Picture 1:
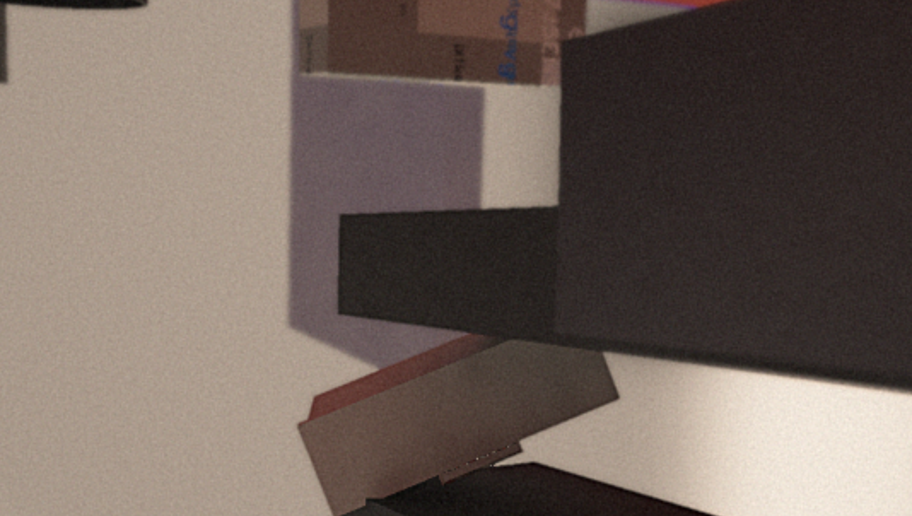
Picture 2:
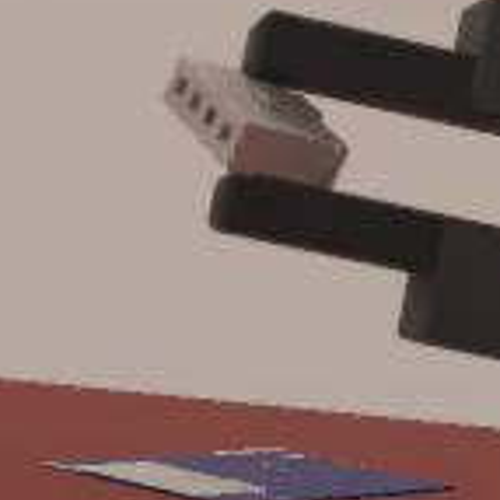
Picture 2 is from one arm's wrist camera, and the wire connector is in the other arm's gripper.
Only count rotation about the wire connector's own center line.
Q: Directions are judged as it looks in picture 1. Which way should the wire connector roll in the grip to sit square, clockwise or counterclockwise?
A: clockwise
